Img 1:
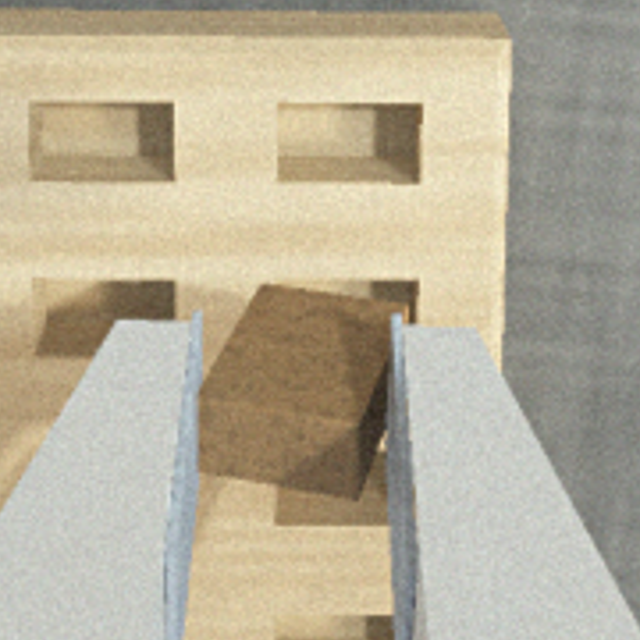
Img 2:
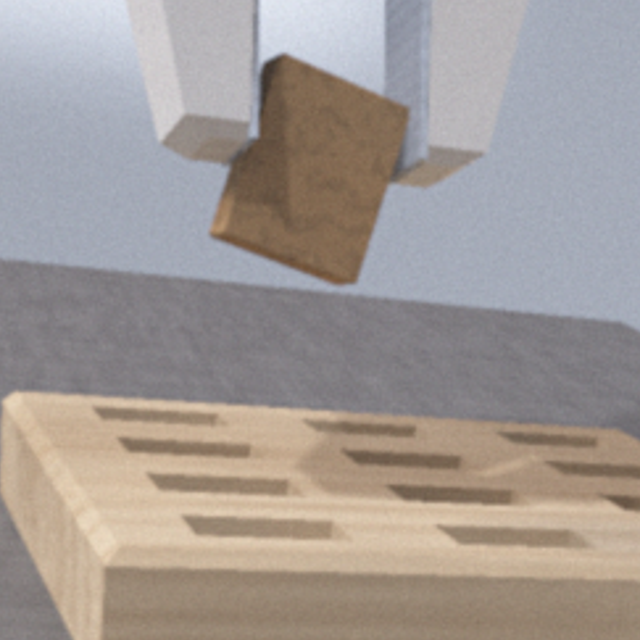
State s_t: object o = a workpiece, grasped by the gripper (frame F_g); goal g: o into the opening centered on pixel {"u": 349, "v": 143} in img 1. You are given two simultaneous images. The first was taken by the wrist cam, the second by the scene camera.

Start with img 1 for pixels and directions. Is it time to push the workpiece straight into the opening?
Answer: No. Swing the workpiece's tail end 16° right and 7° toward the camera, pivoting on its leading end. Move the workpiece 2.8 mm right and 10.5 mm toward the camera. Then guide it straight in.
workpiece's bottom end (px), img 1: (334, 326)
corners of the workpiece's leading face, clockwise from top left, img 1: (262, 280), (409, 302), (407, 372), (262, 349)
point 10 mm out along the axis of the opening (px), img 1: (351, 170)
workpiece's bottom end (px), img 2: (281, 261)
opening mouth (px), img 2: (267, 527)
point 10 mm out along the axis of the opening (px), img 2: (272, 442)
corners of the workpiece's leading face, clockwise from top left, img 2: (207, 236), (223, 234), (356, 285), (336, 286)
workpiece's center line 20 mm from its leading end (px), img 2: (334, 96)
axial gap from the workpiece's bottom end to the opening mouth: 29.2 mm
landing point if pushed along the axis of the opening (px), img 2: (265, 507)
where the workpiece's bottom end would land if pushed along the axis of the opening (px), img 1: (330, 225)
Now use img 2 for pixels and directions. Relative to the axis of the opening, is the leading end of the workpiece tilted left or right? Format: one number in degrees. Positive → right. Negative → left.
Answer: -13
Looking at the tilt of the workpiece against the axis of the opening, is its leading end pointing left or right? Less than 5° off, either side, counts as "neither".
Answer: left
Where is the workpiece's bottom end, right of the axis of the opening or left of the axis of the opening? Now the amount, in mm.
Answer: left, 0.4 mm
